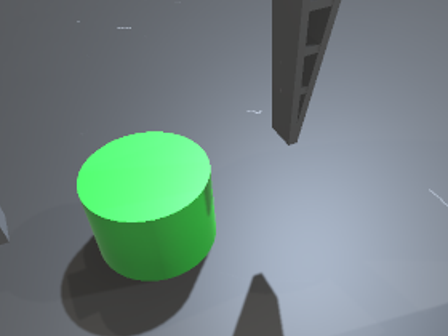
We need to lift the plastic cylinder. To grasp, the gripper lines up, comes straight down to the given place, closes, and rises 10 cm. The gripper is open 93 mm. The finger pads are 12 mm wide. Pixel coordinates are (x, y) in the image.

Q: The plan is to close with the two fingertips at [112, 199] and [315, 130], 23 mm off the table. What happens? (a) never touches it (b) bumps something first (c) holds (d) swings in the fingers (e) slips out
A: b
